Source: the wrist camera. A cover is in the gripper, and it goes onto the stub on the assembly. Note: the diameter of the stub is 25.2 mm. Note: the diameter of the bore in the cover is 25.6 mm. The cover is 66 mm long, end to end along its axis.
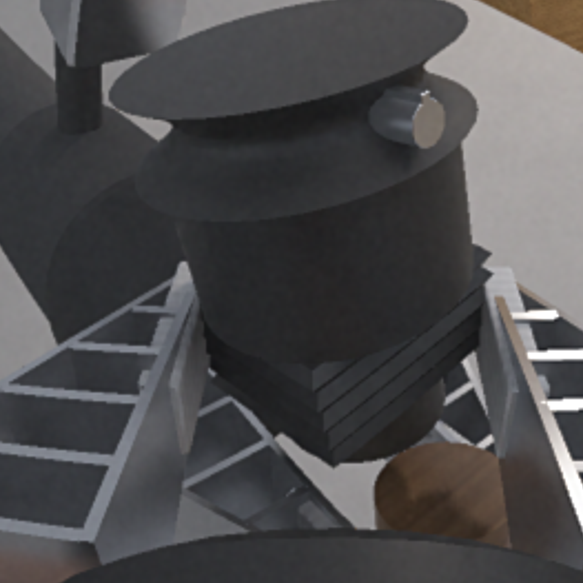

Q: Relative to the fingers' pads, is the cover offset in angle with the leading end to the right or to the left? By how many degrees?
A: 10.2 degrees right

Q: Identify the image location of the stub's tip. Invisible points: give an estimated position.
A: [445, 489]

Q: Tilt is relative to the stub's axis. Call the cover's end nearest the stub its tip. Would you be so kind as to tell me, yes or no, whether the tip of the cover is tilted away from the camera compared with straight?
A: Yes

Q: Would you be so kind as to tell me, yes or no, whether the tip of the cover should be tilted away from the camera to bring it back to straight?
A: No

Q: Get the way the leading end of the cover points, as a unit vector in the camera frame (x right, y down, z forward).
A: [0.15, 0.89, 0.42]

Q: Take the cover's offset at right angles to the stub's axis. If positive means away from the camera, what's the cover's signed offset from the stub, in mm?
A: +12.3 mm

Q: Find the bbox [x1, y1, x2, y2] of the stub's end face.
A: [373, 441, 517, 544]

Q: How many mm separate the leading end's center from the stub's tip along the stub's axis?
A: 10.4 mm

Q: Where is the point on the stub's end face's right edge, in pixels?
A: [517, 485]

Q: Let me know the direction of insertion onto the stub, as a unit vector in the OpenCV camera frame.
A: [0.05, 0.93, 0.37]

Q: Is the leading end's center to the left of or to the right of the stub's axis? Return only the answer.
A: Left

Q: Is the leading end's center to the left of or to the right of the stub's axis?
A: Left

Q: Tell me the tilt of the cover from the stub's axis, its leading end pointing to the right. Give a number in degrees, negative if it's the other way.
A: 5.7

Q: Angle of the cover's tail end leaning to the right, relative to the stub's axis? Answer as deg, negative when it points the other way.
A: -5.7

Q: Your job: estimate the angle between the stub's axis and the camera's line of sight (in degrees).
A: 43.1

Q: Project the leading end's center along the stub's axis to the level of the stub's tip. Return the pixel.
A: [366, 445]

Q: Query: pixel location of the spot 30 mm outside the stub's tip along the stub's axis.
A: [447, 354]
